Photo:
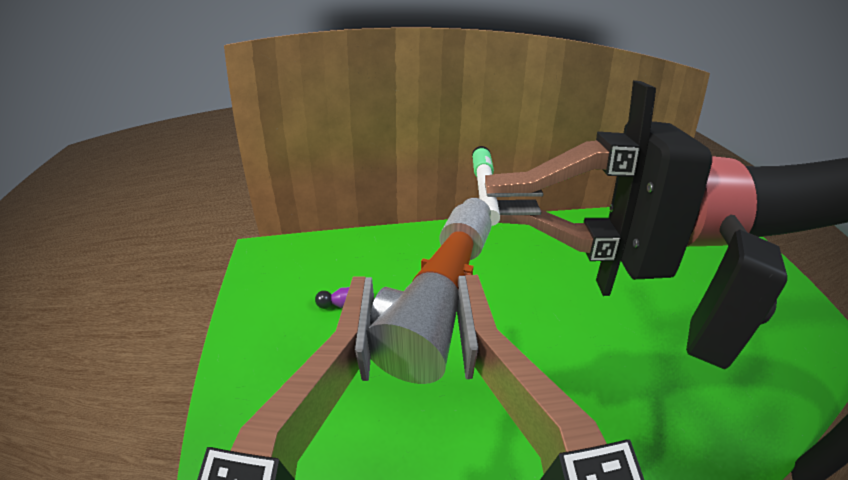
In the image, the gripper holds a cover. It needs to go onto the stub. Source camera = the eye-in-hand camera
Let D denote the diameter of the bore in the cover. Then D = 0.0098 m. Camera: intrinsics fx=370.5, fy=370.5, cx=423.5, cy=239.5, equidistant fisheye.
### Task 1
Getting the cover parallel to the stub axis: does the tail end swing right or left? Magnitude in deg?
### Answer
right, 15°

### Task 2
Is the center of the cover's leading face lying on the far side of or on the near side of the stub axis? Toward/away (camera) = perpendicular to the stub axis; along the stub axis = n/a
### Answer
near side

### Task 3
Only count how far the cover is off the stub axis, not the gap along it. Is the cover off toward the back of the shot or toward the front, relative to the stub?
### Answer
Toward the front

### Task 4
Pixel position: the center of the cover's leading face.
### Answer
[476, 211]

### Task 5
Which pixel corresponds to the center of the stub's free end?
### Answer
[490, 217]

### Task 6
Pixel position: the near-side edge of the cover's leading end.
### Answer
[474, 197]

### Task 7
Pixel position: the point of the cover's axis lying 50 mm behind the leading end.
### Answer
[441, 281]

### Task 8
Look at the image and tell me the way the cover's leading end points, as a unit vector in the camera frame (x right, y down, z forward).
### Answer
[0.34, -0.53, 0.78]

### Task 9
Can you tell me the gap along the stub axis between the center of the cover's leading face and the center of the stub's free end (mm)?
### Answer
12.6 mm

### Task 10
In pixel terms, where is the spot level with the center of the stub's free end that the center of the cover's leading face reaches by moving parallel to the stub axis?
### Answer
[475, 198]
